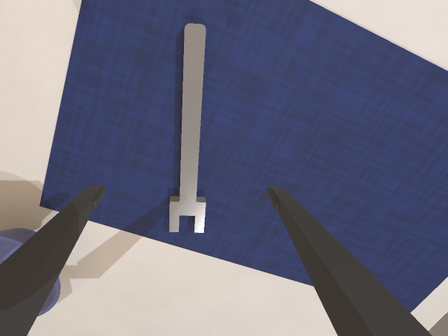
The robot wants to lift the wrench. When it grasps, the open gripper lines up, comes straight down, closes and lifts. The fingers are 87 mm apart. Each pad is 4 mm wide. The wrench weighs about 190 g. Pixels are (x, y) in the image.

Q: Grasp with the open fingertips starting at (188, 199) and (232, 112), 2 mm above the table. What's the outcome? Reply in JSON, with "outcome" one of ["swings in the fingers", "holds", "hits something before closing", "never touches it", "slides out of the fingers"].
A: {"outcome": "hits something before closing"}
